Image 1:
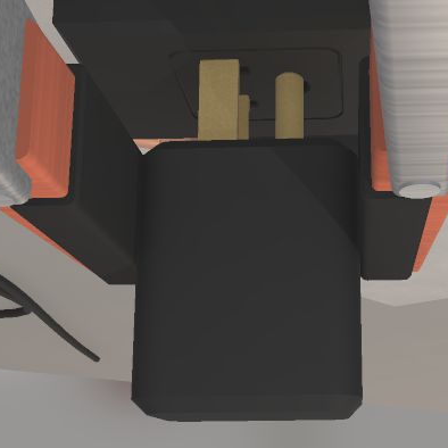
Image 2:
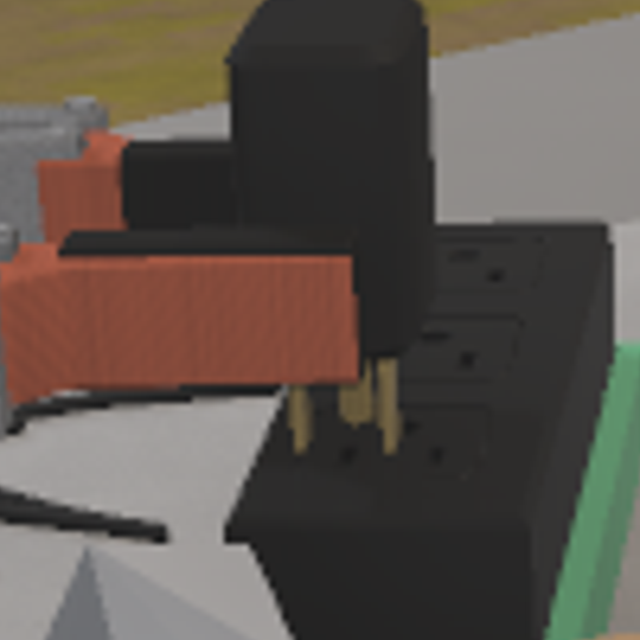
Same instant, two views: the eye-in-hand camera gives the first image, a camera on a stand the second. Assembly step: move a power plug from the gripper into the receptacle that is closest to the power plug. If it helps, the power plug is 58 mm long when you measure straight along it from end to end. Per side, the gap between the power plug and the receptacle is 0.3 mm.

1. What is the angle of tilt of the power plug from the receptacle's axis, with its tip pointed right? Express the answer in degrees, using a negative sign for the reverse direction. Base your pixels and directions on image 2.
0

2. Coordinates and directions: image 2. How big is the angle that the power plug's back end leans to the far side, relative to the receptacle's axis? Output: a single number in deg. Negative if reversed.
0

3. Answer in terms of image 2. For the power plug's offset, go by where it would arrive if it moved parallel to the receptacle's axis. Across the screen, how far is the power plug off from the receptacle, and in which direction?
6 mm to the left

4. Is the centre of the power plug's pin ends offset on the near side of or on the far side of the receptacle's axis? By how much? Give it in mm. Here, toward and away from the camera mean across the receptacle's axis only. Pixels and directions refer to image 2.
1 mm to the far side
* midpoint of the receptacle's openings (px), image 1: (261, 87)
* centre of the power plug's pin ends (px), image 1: (255, 78)
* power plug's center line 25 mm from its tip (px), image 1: (254, 216)
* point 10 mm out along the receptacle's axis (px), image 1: (261, 139)
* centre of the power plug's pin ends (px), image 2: (352, 433)
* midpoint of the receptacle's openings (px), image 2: (394, 441)
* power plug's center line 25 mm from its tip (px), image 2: (341, 259)
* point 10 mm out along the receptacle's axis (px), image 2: (390, 372)
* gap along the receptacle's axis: 1 mm
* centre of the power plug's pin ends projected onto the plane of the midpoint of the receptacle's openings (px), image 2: (352, 442)
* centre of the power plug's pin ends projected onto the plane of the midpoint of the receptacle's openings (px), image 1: (255, 71)
